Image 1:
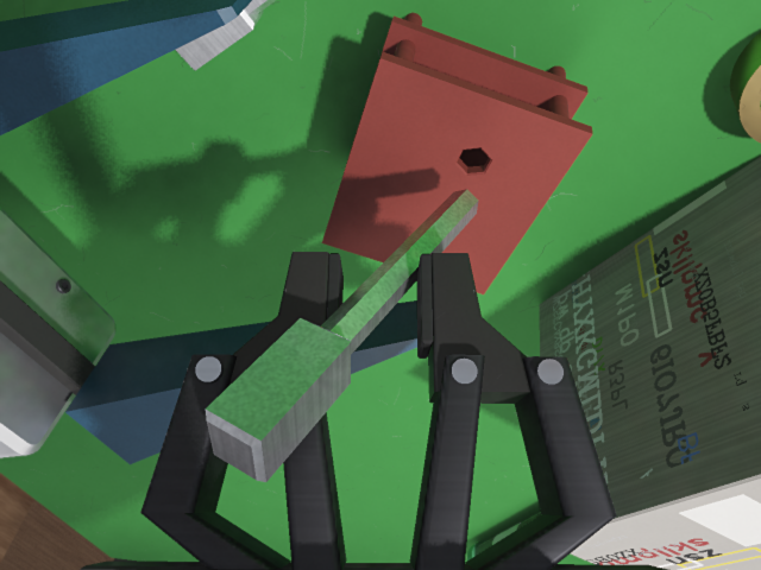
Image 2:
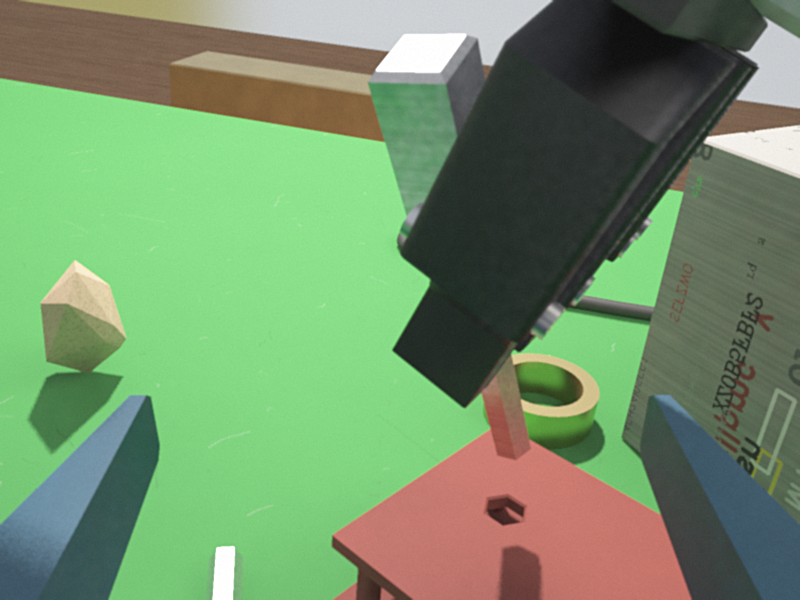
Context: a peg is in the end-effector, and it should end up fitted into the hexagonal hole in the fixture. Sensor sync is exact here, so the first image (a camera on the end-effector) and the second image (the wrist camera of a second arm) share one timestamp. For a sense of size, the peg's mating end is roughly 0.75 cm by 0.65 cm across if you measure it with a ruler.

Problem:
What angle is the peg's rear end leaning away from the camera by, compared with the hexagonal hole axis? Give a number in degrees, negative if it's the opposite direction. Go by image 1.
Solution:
-10
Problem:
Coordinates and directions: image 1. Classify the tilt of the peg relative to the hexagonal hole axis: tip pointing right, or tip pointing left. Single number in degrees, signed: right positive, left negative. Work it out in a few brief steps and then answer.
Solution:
Tip at (465, 202)
50 mm back along its center line: (350, 324)
If it were straight, that would be at (447, 378)
The difference has a component of 100.5 px left
At about 5.43 px/mm, that's 100.5 / 5.43 = 18.5 mm
Its rear end leans asin(18.5 / 50) = 22° that way, so its tip points right
Final answer: 22
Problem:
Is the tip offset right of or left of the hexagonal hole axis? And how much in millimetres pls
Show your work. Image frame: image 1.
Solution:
Tip at (465, 202), hexagonal hole at (473, 161)
Gap along the axis ≈ 16.6 mm
Pushed straight in, it lands at (470, 159)
Its miss has a component of 3.7 px left
Scale that way ≈ 3.97 px/mm
Offset = 3.7 / 3.97 = 0.9 mm
Final answer: Left, 0.9 mm
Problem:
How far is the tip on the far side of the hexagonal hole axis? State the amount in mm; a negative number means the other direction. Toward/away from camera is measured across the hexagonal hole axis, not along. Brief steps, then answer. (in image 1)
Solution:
Image 1: tip at (465, 202), hexagonal hole at (473, 161)
Image 2: tip at (512, 445), hexagonal hole at (505, 509)
Let g be the gap along the axis, d the offset away from image 1's camera, and s the offset to the right in image 1
s ≈ -0.9 mm
In image 1 it looks 9.4 mm out along the axis: 0.6 g + 0.8 d = 9.4
In image 2 it looks 11.9 mm out along the axis: 0.75 g - 0.13 d + 0.65 s = 11.9
Solving: g = 16.5 mm, d = -0.7 mm
Final answer: -0.7
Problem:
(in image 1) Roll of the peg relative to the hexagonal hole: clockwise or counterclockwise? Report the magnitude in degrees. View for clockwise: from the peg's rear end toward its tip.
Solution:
Counterclockwise, 17°
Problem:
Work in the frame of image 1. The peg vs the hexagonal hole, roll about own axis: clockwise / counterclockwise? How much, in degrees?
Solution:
Counterclockwise, 17°
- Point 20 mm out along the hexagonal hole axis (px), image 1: (468, 214)
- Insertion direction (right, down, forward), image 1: [0.16, -0.74, 0.66]
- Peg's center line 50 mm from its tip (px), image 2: (467, 251)
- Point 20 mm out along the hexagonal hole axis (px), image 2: (519, 429)
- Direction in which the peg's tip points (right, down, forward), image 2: [0.23, 0.70, 0.68]
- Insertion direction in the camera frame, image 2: [-0.07, 0.88, 0.47]
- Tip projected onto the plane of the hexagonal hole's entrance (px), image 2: (501, 511)
